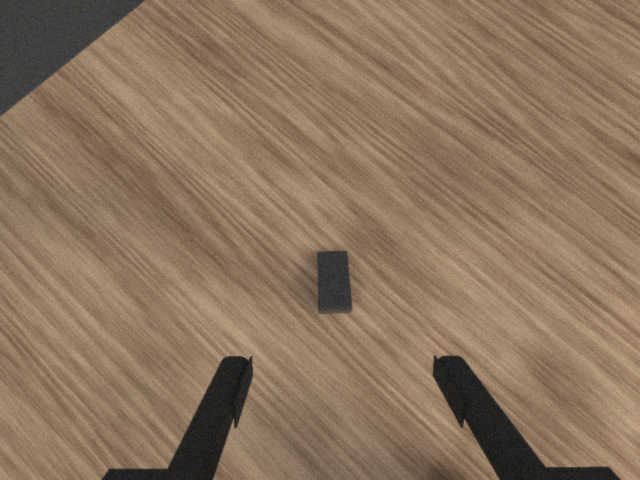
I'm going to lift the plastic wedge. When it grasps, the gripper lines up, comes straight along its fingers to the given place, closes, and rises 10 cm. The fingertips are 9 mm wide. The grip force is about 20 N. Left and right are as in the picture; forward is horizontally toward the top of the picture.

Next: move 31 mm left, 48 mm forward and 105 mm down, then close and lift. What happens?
A finger hits the plastic wedge on the way in.

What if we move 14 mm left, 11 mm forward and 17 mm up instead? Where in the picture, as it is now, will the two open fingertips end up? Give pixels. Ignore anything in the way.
[210, 338] and [406, 338]

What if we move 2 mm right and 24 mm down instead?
[264, 363] and [422, 362]
